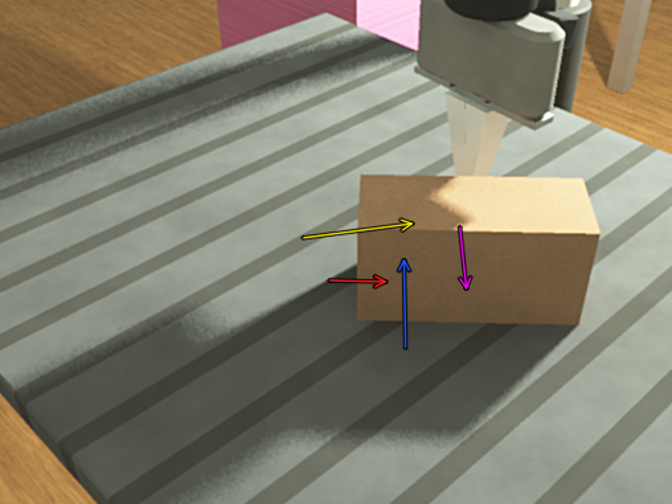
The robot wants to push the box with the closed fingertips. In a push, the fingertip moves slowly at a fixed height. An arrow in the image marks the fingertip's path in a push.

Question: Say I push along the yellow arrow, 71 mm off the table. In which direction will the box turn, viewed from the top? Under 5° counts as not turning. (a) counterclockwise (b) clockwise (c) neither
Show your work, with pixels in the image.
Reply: The push goes from (303, 237) to (411, 223).
In the image, it goes mostly right.
The center of mass is at (469, 249). Projected to the push's height, it's at (473, 214).
The push's line passes through the center of mass.
Pushing right, through the center of mass, slides it with almost no turn.
Answer: c
